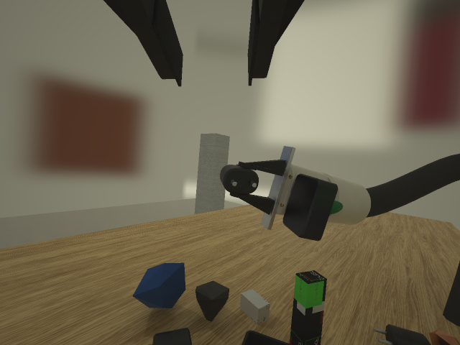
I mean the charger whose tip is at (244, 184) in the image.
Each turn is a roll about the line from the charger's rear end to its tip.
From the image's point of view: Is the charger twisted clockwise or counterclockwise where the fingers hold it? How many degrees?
counterclockwise, 10°
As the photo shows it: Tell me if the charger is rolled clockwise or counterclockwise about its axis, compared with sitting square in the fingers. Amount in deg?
counterclockwise, 10°
